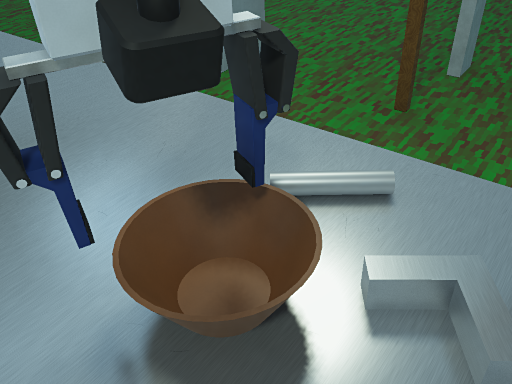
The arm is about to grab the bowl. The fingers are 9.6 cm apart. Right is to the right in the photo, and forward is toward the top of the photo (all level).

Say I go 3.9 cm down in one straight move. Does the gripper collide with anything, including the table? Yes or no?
Yes
